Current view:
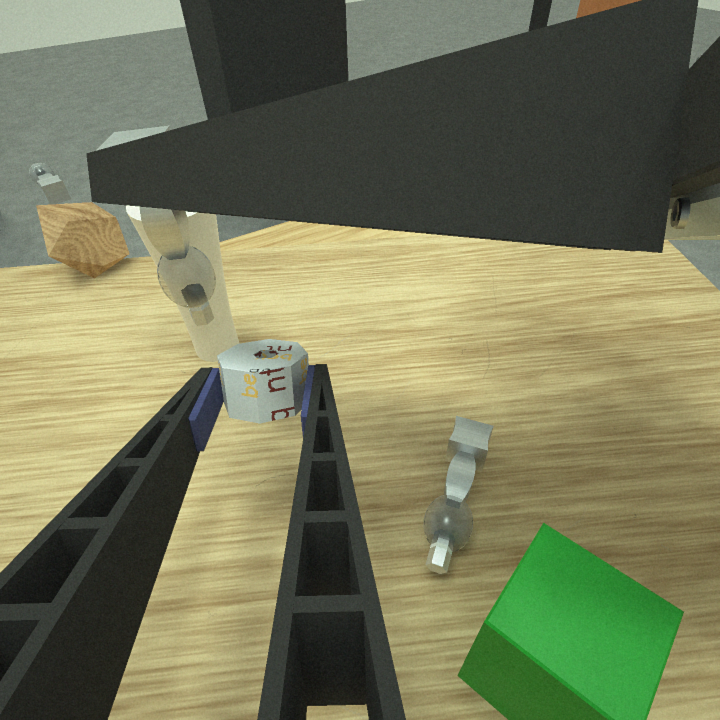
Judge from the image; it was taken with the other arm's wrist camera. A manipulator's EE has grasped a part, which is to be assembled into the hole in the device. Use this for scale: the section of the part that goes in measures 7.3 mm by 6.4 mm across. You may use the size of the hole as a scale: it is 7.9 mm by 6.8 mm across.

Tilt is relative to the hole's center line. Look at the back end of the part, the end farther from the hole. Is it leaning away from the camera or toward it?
Toward it
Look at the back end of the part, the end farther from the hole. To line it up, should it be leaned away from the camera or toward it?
Away
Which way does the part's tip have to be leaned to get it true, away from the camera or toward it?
Toward
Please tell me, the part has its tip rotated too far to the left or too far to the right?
Too far to the right.
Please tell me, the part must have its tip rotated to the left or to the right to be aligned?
To the left.
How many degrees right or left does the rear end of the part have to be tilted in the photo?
9.2° right.
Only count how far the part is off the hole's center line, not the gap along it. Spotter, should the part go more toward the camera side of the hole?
Yes
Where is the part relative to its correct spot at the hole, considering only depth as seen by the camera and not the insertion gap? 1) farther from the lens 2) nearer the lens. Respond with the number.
1
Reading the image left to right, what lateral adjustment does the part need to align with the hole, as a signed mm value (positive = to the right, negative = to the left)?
+17.6 mm
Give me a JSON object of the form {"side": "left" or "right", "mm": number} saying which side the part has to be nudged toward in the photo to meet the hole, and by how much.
{"side": "right", "mm": 17.6}
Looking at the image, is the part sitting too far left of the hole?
Yes
